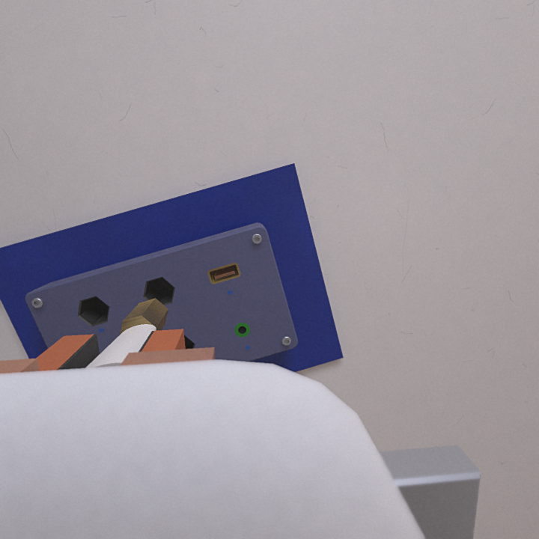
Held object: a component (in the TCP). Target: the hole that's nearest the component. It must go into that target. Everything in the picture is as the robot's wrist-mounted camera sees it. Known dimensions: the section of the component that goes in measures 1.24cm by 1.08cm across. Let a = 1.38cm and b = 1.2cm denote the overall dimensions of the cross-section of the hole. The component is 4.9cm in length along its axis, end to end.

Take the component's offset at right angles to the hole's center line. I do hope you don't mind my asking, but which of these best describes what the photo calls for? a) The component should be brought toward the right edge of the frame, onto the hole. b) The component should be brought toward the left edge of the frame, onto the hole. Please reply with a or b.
b
